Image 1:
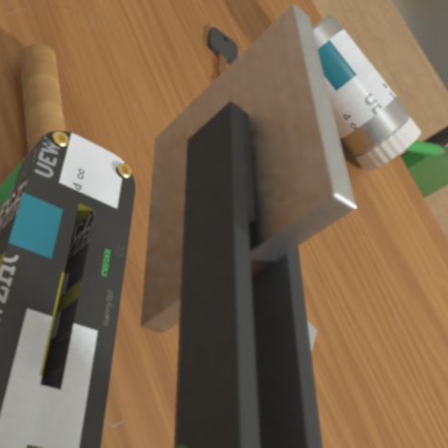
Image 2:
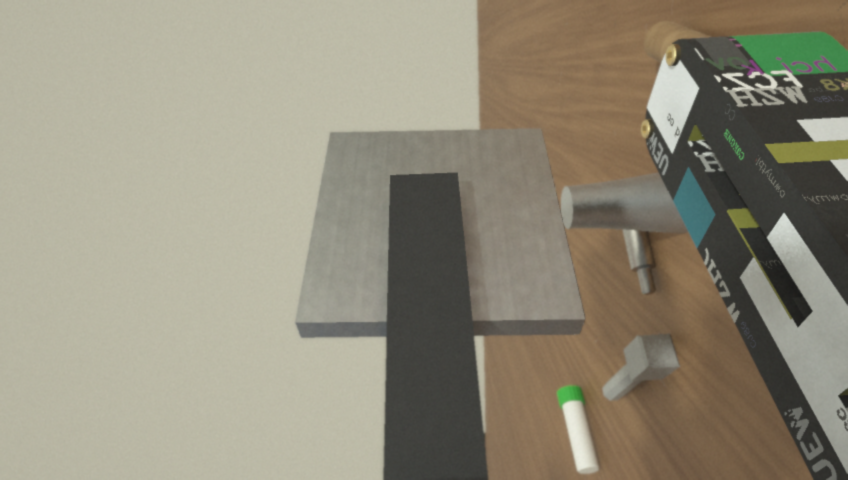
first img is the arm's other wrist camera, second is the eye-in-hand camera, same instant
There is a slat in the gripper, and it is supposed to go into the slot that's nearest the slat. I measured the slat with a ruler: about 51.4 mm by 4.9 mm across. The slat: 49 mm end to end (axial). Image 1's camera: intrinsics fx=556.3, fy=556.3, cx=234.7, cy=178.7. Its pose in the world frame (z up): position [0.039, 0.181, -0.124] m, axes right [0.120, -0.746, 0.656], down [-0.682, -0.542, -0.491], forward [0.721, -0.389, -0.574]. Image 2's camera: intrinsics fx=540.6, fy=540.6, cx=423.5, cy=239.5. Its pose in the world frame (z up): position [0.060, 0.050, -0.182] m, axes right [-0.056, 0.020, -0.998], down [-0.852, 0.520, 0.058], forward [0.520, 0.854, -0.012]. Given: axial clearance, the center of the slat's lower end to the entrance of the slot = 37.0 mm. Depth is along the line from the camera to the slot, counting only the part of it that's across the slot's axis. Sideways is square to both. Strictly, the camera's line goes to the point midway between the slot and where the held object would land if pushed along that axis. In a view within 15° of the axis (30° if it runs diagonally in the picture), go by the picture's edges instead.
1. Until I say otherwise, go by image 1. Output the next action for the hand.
Swing the slat's tail end 3 degrees to the near side, pivoting on its leading end. Shift the slat 0.8 mm toward the top of the picture and 0.9 mm to the near side. Then slide it straight in.
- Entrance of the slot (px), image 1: (71, 286)
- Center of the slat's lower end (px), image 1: (157, 223)
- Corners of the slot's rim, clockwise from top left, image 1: (79, 203), (95, 210), (61, 389), (39, 384)
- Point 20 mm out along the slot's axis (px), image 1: (112, 254)
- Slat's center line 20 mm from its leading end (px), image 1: (215, 175)
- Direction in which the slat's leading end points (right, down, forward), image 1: [-0.66, 0.53, 0.54]
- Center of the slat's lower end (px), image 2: (558, 217)
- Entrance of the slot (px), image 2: (739, 211)
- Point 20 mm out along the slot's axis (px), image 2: (641, 217)
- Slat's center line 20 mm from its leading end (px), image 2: (458, 218)
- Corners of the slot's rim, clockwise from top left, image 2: (695, 123), (813, 311), (797, 327), (687, 141)
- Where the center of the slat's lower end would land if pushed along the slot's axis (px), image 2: (741, 206)
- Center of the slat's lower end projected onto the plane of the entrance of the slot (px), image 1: (75, 287)
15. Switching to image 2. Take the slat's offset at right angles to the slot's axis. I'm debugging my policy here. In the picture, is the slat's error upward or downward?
Upward
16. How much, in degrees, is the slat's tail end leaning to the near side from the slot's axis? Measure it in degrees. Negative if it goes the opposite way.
-2
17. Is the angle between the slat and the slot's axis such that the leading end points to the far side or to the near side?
Near side
